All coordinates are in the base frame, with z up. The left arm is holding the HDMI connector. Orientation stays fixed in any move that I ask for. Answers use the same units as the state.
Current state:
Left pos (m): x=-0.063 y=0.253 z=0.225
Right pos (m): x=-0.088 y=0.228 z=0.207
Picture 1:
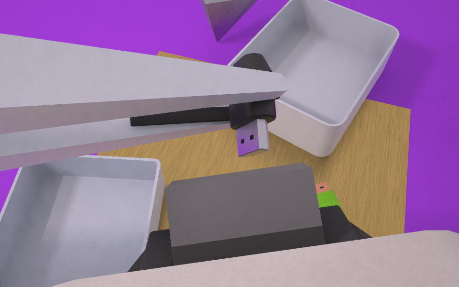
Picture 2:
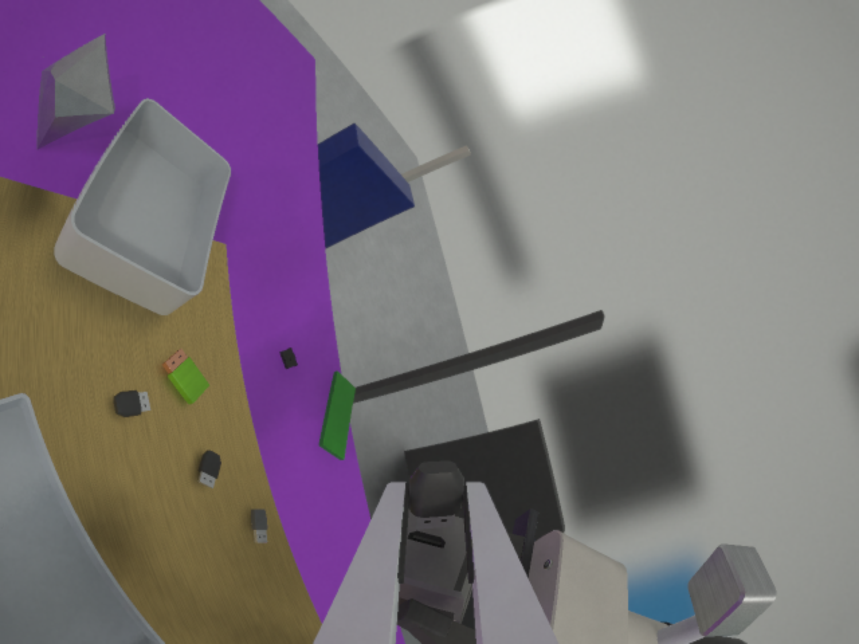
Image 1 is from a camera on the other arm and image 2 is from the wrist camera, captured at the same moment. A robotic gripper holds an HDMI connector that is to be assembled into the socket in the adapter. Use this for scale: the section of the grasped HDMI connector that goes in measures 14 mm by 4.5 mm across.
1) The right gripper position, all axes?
x=-0.088 y=0.228 z=0.207
